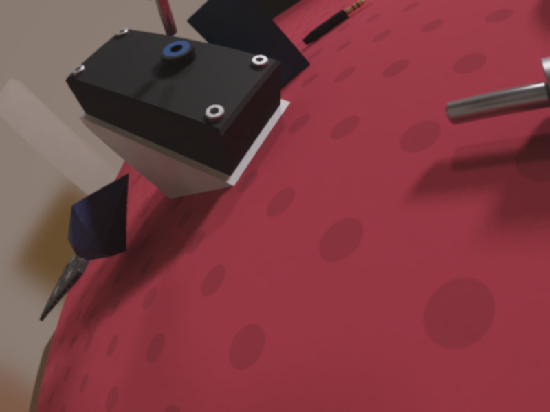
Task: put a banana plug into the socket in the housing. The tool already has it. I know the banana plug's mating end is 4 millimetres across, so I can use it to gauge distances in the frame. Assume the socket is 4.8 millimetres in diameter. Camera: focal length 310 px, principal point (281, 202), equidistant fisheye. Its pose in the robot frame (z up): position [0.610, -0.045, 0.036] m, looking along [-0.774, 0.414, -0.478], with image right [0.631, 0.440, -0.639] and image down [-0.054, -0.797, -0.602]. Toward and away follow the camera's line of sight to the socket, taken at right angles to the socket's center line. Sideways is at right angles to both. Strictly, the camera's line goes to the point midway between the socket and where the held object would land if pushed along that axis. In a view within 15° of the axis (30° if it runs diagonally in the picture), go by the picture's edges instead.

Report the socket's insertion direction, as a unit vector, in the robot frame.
[-0.72, 0.00, -0.69]
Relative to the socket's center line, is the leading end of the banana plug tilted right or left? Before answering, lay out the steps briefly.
Leading end at (172, 33)
10 mm back along its center line: (164, 11)
If it were straight, that would be at (166, 9)
The difference has a component of 1.4 px left
At about 3.09 px/mm, that's 1.4 / 3.09 = 0.5 mm
Its rear end leans asin(0.5 / 10) = 3° that way, so its leading end points right
Answer: Right
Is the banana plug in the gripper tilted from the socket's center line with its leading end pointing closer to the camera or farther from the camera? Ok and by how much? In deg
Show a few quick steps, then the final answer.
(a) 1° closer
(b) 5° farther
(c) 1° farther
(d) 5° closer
Leading end at (172, 33)
10 mm back along its center line: (164, 11)
If it were straight, that would be at (166, 9)
The difference has a component of 1.1 px closer to the camera
At about 1.17 px/mm, that's 1.1 / 1.17 = 0.9 mm
Its rear end leans asin(0.9 / 10) = 5° that way, so its leading end points farther from the camera
Answer: b
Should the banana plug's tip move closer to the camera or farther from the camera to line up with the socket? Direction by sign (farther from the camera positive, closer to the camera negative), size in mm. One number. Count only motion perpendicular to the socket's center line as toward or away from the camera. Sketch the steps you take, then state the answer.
Leading end at (172, 33), socket at (176, 48)
Gap along the axis ≈ 6.9 mm
Pushed straight in, it lands at (176, 49)
Its miss has a component of 0.8 px closer to the camera
Scale that way ≈ 1.39 px/mm
Offset = 0.8 / 1.39 = 0.6 mm
Answer: 0.6
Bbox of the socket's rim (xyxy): [170, 44, 182, 52]
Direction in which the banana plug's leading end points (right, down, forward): [0.00, 0.36, 0.93]
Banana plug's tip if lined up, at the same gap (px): (172, 32)
